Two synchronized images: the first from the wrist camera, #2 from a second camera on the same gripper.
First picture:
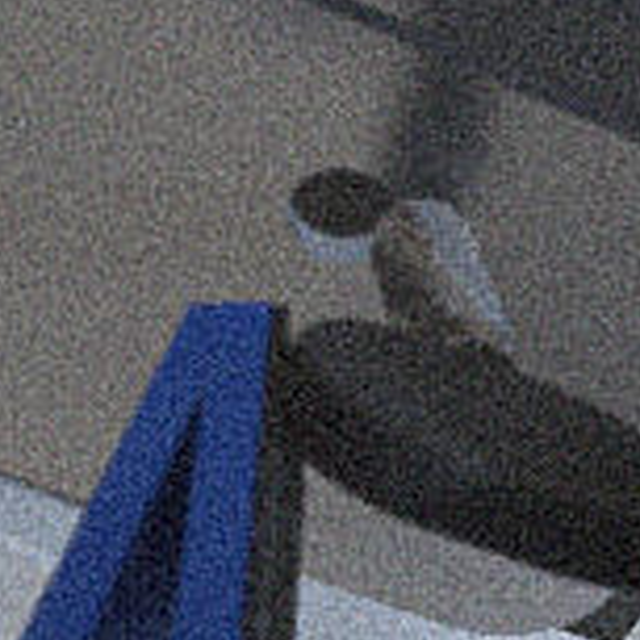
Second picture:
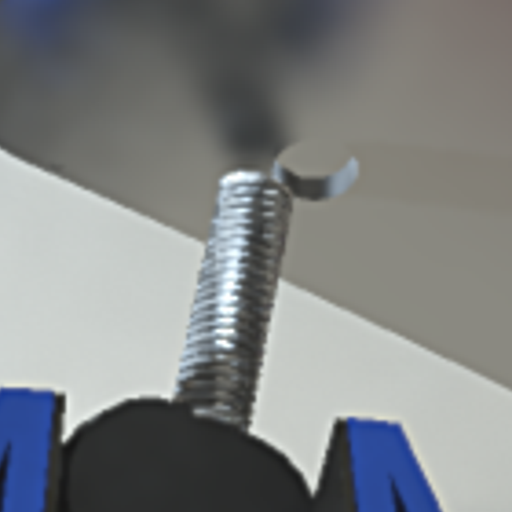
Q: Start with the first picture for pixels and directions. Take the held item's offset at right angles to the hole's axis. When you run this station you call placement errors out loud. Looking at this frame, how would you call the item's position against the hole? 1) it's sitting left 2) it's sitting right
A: 2
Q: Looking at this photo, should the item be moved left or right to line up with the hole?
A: It should be moved left.
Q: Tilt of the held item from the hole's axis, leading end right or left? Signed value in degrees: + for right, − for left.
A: -7
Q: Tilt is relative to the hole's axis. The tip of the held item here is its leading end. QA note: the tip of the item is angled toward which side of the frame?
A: Left
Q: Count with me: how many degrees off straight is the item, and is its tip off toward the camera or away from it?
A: 14 degrees, away from the camera.
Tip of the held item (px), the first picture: [419, 246]
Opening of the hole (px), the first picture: [341, 216]
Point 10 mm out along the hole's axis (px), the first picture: [331, 315]
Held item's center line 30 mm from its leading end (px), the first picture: [497, 475]
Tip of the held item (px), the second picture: [256, 192]
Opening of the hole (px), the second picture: [315, 170]
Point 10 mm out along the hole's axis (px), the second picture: [320, 262]
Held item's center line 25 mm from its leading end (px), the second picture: [195, 489]
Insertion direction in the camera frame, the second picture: [0.02, -0.83, 0.56]
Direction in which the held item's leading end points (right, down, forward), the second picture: [0.19, -0.92, 0.35]
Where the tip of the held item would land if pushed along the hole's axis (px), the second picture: [256, 163]
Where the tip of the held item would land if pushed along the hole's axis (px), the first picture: [421, 216]
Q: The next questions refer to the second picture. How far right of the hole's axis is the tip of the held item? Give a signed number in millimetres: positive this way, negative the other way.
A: -4.6
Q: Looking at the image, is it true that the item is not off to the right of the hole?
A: Yes
